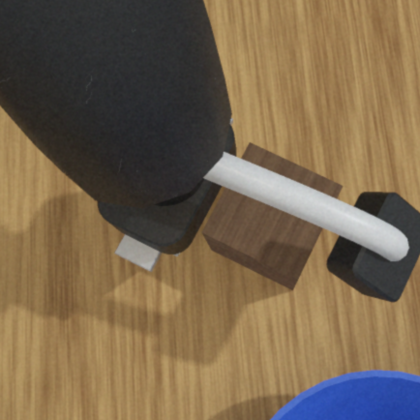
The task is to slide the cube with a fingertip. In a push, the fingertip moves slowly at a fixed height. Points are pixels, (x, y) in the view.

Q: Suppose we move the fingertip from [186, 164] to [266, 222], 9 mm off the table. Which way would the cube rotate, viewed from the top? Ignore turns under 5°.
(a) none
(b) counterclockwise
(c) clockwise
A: a
